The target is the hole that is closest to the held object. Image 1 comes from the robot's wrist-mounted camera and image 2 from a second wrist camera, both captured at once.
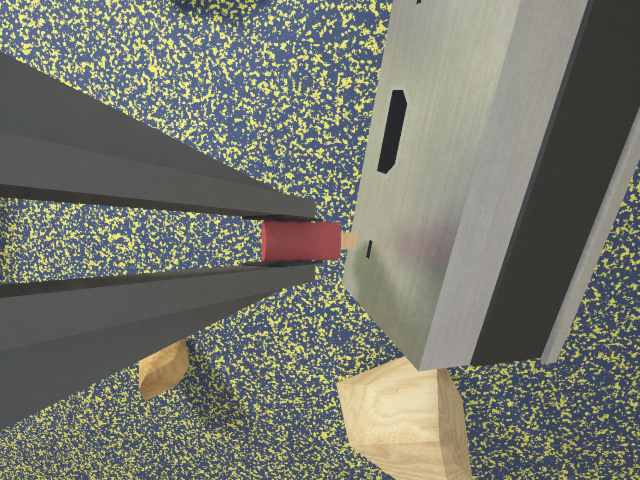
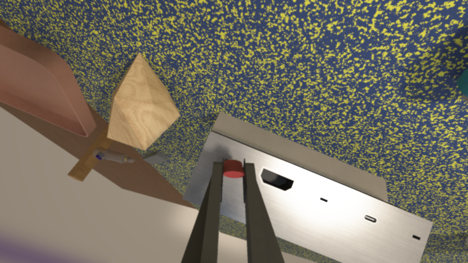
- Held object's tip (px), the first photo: [355, 241]
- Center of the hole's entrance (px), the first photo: [369, 249]
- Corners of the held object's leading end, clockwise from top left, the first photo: [354, 232], [356, 232], [356, 249], [353, 249]
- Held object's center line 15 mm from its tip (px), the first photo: [311, 241]
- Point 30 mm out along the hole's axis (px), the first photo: [274, 247]
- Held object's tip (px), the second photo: [232, 160]
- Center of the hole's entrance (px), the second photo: [228, 161]
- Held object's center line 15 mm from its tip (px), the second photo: [233, 166]
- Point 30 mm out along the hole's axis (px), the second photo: [230, 168]
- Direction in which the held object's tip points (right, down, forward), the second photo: [-0.02, -0.07, 1.00]
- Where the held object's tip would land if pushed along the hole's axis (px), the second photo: [232, 159]
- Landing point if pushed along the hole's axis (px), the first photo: [367, 241]
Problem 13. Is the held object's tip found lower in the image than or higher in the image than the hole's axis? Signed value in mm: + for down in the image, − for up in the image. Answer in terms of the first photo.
-2.4
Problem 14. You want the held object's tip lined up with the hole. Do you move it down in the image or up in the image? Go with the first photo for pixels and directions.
Down
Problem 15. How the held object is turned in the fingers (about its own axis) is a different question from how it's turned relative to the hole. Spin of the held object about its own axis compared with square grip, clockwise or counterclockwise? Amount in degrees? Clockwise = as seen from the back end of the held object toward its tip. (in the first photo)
Hard to tell from this view: somewhere between 8° clockwise and 21° counterclockwise. I'd look again from closer, or from another side.
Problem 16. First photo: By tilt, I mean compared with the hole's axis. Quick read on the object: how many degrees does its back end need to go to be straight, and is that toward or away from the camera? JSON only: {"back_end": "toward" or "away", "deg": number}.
{"back_end": "away", "deg": 7}
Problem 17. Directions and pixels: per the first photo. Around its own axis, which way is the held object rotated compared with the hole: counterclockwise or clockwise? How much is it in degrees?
Hard to tell from this view: somewhere between 11° counterclockwise and 39° counterclockwise. I'd look again from closer, or from another side.
